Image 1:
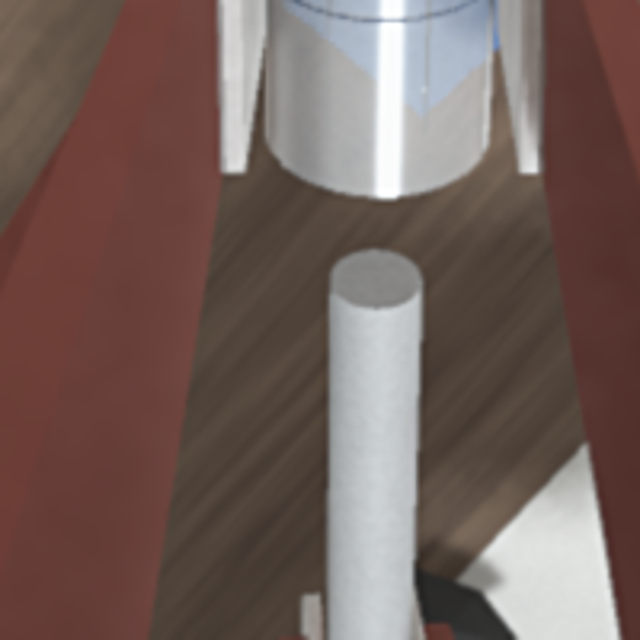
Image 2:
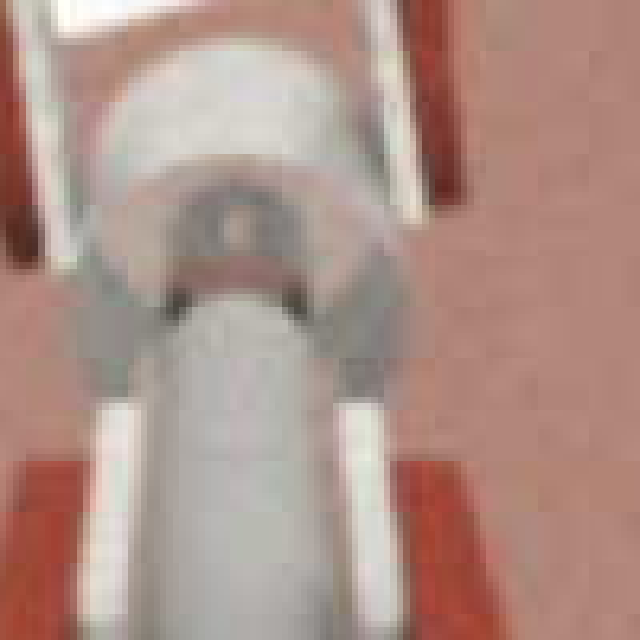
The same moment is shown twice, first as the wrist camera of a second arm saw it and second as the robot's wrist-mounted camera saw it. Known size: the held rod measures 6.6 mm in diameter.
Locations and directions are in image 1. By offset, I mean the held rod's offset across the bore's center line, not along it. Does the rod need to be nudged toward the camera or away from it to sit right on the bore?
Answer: Away from it
